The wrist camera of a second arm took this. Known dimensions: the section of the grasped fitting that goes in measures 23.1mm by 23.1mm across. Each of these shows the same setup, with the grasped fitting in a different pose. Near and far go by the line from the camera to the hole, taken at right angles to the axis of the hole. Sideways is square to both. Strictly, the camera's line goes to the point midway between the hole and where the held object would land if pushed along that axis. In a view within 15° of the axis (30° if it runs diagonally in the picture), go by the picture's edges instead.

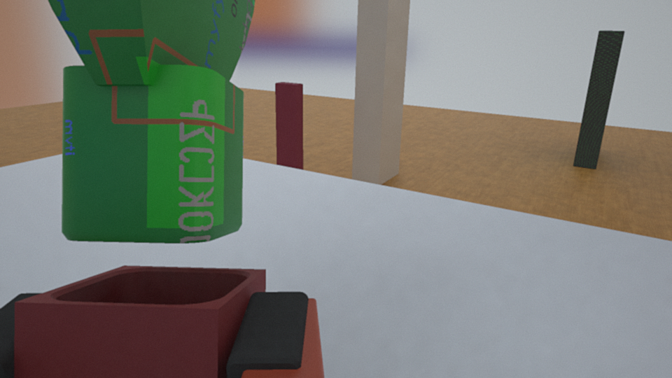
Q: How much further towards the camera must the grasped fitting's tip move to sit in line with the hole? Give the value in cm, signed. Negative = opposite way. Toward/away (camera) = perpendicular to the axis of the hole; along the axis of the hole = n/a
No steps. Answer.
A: -0.05
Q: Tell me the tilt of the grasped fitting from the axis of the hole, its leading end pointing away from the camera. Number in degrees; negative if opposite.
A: 0
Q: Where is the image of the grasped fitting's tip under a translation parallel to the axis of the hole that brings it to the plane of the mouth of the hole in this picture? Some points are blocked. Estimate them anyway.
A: (160, 283)

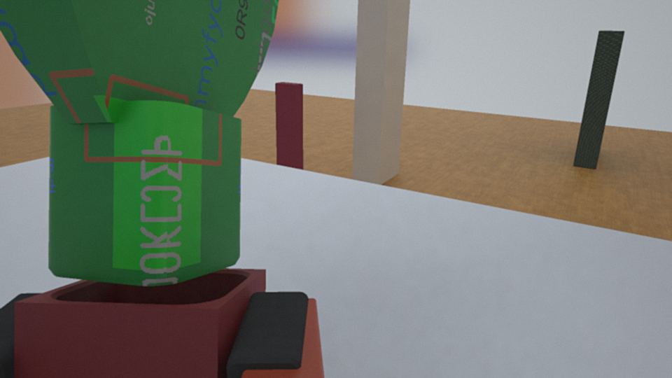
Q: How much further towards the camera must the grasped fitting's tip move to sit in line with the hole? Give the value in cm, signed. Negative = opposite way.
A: -0.12
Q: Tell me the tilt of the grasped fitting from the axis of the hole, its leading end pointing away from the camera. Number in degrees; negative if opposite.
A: 0
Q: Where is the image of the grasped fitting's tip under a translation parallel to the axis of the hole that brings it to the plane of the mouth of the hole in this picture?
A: (151, 285)

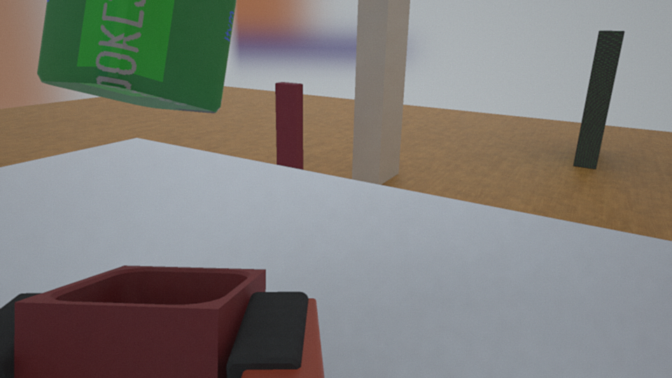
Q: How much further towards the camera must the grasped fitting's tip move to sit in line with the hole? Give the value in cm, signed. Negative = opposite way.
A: 0.30
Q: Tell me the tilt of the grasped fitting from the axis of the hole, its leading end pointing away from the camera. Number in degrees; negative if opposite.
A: 4
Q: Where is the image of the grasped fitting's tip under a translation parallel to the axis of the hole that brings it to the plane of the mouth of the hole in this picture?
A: (130, 281)

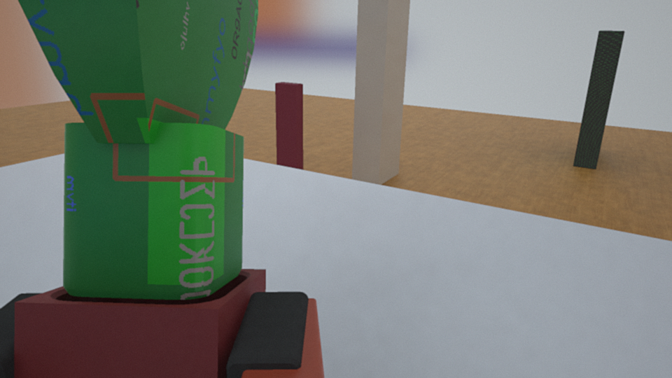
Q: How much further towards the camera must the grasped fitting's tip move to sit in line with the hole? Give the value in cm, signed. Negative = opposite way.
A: 0.00
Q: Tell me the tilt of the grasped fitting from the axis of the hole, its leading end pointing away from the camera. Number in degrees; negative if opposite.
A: 0
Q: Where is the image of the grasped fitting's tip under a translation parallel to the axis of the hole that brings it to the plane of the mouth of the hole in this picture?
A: (161, 282)

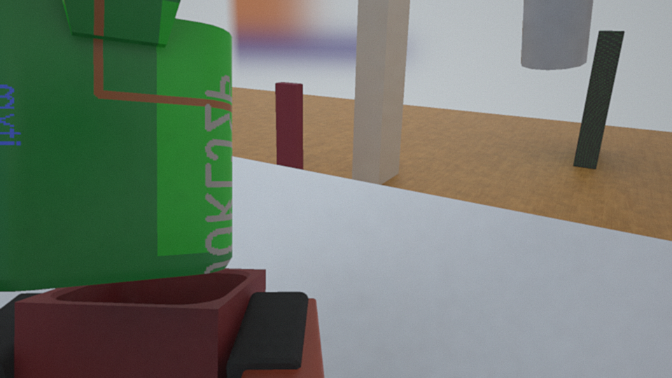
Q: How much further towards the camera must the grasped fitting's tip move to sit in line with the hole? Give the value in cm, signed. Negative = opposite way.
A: -2.45
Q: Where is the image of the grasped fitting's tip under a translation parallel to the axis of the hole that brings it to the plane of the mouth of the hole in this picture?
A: (112, 330)

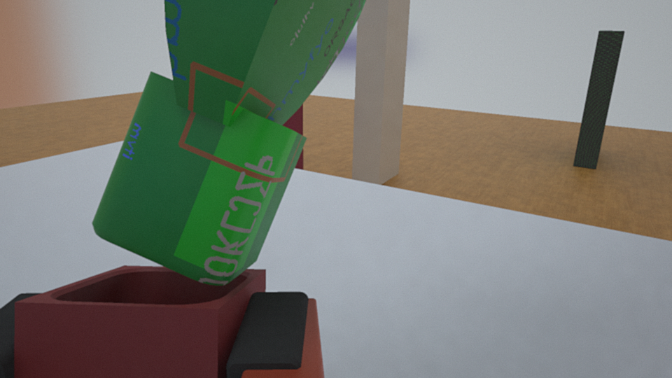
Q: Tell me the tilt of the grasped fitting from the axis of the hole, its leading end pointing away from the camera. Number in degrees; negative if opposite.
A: 10
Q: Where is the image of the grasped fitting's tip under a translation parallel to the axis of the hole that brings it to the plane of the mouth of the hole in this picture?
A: (180, 283)

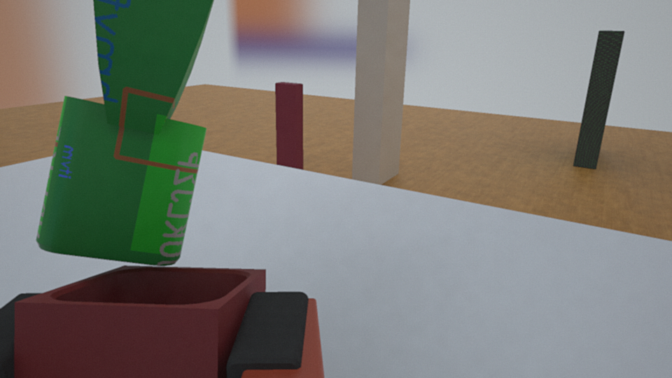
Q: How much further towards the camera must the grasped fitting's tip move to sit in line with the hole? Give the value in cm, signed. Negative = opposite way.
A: 1.42
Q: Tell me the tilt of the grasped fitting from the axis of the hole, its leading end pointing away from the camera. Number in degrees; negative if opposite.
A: 5
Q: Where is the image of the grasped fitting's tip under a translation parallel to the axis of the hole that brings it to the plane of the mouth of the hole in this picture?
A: (115, 270)

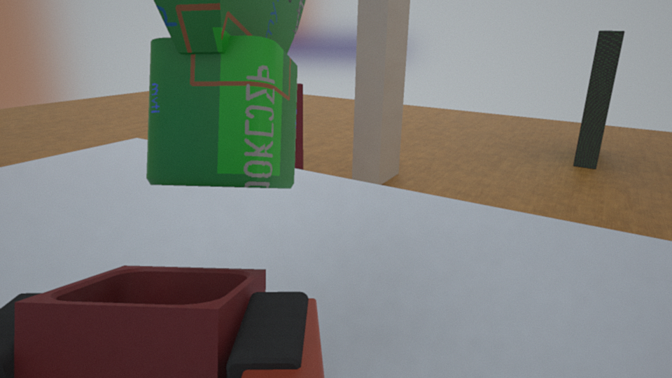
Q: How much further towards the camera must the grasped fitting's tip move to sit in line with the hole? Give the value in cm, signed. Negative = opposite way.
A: 0.88
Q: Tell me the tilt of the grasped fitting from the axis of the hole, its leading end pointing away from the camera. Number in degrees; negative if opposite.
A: -1
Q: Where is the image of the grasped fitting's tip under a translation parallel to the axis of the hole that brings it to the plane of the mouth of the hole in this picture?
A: (224, 270)
